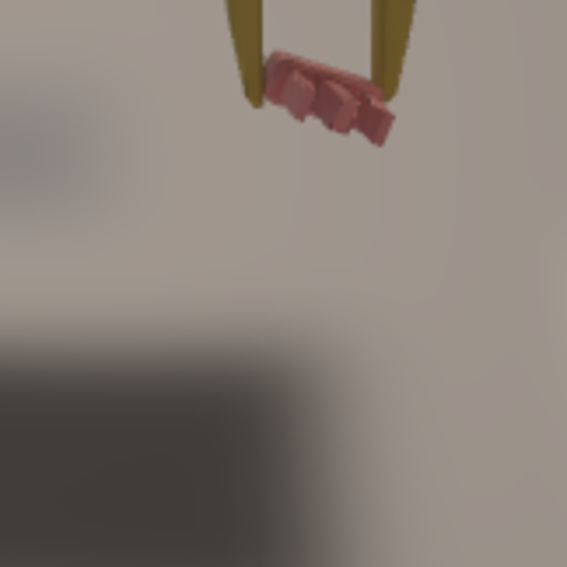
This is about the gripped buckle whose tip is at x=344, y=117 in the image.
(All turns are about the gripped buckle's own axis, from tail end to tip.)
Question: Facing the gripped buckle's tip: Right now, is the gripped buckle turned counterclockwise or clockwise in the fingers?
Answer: Clockwise
